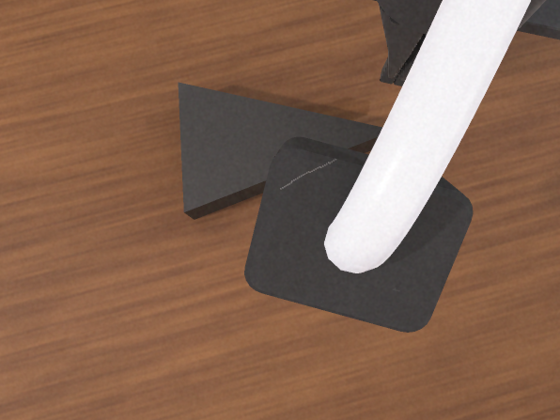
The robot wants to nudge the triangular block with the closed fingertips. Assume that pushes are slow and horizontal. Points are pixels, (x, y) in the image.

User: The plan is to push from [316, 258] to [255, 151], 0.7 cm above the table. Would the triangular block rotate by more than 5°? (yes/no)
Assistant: no
